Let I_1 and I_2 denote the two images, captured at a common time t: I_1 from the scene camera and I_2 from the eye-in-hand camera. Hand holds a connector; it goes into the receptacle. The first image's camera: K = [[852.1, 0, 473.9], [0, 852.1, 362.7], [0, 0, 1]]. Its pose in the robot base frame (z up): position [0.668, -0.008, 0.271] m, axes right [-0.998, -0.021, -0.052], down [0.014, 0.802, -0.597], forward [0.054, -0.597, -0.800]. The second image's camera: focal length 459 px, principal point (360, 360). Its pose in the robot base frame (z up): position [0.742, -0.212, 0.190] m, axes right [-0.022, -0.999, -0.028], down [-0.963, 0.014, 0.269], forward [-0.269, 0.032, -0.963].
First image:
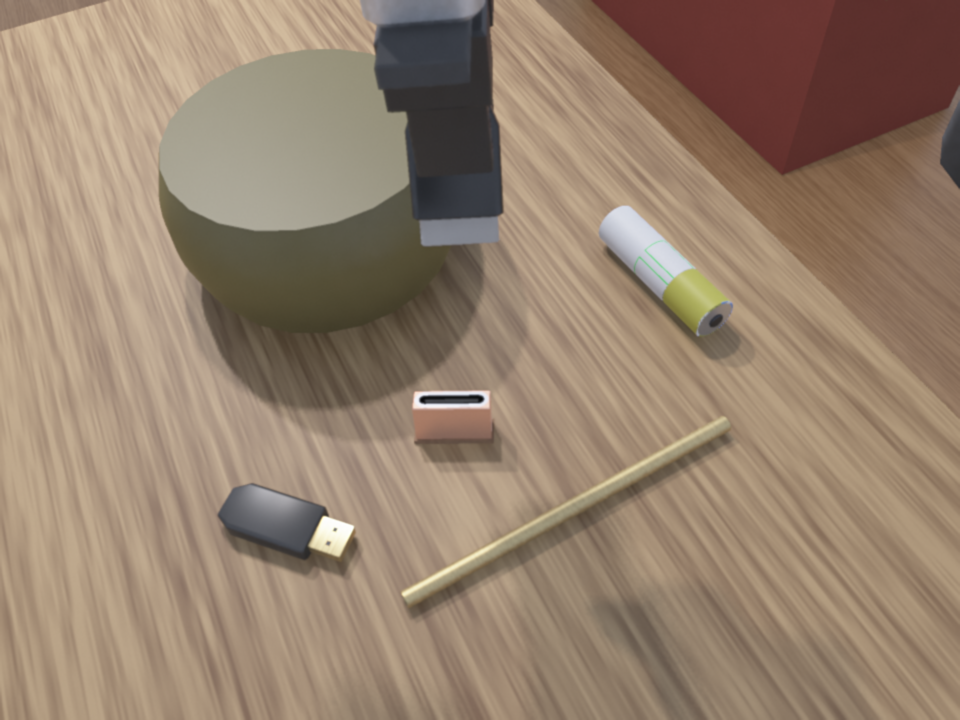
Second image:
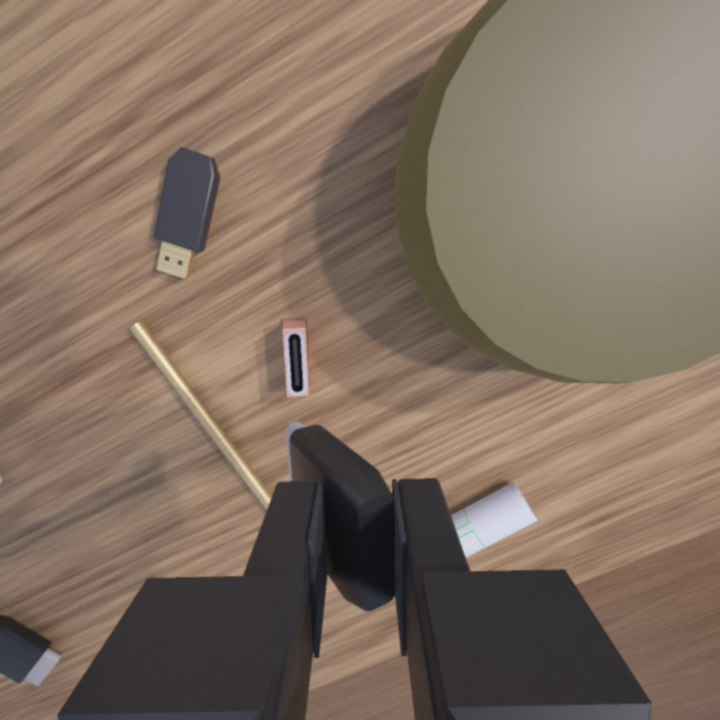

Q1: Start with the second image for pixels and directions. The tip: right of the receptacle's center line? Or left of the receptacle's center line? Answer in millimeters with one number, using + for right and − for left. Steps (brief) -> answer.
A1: Tip at (296, 465), receptacle at (296, 363)
Gap along the axis ≈ 69.4 mm
Pushed straight in, it lands at (298, 381)
Its miss has a component of 3.0 px right
Scale that way ≈ 2.55 px/mm
Offset = 3.0 / 2.55 = 1.2 mm
Answer: +1.2

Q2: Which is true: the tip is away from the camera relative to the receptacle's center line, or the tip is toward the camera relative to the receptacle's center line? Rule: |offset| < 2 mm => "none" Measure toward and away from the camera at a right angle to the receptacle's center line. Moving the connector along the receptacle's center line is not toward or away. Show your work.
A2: The second image: tip at (296, 465), receptacle at (296, 363)
The first image: tip at (460, 242), receptacle at (451, 399)
Let g be the gap along the axis, d the offset away from the second image's camera, and s the offset to the right in the second image
s ≈ 1.2 mm
In the second image it looks 25.8 mm out along the axis: 0.27 g + 0.96 d - 0.01 s = 25.8
In the first image it looks 47.2 mm out along the axis: 0.68 g - 0.15 d + 0.71 s = 47.2
Solving: g = 69.8 mm, d = 7.3 mm
Answer: away

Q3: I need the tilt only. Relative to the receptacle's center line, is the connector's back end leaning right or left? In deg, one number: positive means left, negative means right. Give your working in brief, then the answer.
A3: Tip at (296, 465)
30 mm back along its center line: (352, 525)
If it were straight, that would be at (295, 541)
The difference has a component of 56.7 px right
At about 5.15 px/mm, that's 56.7 / 5.15 = 11.0 mm
Its back end leans asin(11.0 / 30) = 22° that way, so its tip points left
Answer: -22

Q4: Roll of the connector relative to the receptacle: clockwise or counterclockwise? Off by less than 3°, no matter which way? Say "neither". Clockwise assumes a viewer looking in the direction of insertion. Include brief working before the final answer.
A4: Across its tip, its midline runs from (288, 467) to (305, 463)
Matched to the receptacle, that would run from (288, 467) to (305, 463)
So it's rolled about 0°
Answer: neither

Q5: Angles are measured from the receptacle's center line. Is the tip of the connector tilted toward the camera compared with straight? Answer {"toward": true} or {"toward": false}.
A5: {"toward": false}
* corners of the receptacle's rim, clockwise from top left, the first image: (419, 394), (484, 394), (484, 404), (418, 404)
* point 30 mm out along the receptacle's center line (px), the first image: (445, 338)
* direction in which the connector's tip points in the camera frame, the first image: [0.06, 0.92, 0.39]
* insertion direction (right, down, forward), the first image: [0.05, 0.71, 0.70]
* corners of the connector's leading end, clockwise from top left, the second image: (285, 424), (302, 420), (307, 504), (291, 509)
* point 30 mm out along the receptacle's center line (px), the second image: (295, 388)
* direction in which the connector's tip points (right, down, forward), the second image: [-0.48, -0.20, 0.85]
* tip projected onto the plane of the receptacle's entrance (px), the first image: (471, 398)
